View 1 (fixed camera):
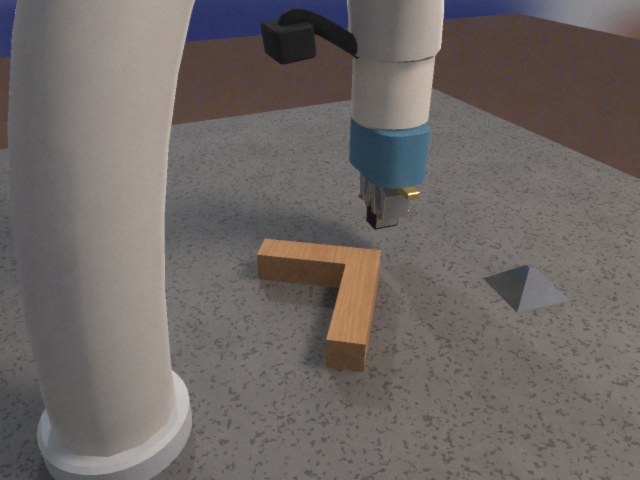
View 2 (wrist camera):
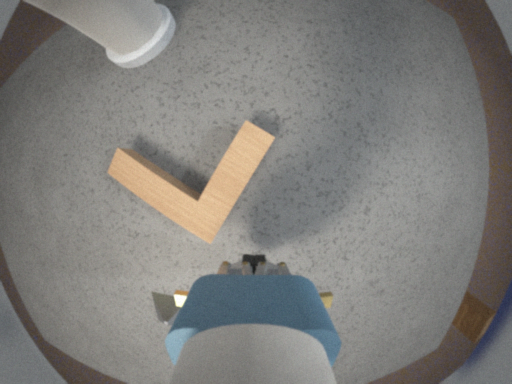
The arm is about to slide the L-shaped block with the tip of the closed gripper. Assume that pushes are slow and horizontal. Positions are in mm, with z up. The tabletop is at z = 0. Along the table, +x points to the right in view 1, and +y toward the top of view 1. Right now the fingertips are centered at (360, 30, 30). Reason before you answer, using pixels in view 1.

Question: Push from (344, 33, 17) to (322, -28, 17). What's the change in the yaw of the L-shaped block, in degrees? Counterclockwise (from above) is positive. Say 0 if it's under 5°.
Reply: Center of mass: (334, 286)
Path: (363, 233) to (343, 268)
The line of the push goes through the center of mass.
That leaves almost no lever to turn it.
Answer: 0
